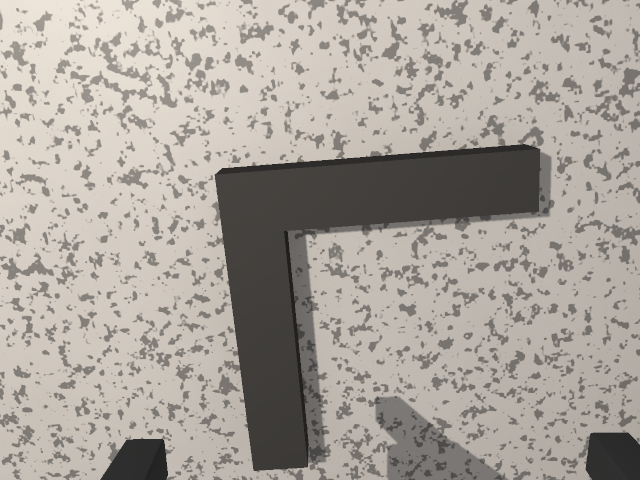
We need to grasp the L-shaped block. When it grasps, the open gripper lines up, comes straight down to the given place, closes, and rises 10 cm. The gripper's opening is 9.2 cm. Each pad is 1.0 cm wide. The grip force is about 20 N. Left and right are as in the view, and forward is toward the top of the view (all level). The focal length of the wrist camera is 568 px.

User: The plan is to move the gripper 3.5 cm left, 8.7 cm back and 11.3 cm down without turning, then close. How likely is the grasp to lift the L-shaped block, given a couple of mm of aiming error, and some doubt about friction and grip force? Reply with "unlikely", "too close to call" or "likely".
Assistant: likely
